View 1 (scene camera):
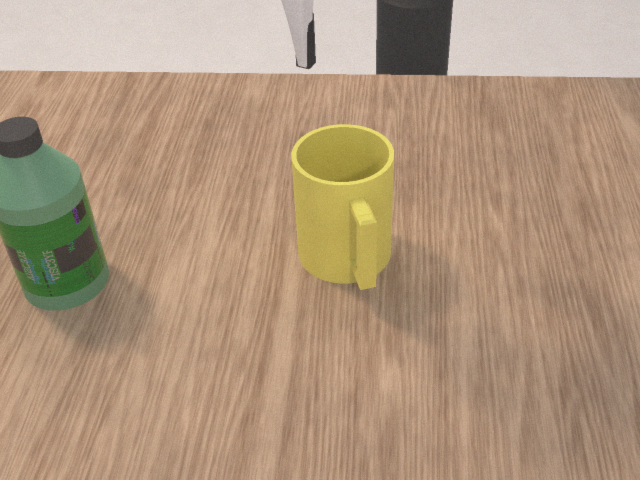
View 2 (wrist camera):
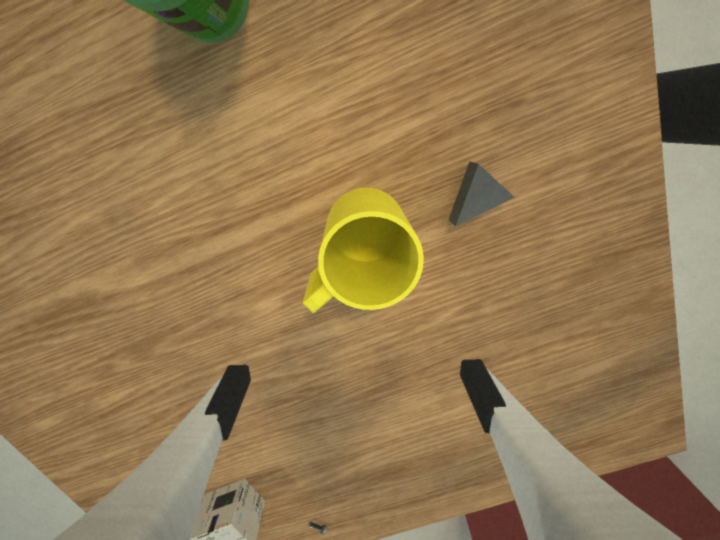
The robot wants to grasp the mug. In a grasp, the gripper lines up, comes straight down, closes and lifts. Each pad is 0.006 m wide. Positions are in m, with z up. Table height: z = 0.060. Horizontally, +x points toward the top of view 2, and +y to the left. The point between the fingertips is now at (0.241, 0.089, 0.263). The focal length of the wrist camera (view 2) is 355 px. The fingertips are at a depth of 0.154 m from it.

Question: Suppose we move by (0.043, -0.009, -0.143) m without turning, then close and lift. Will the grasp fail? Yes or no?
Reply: Yes
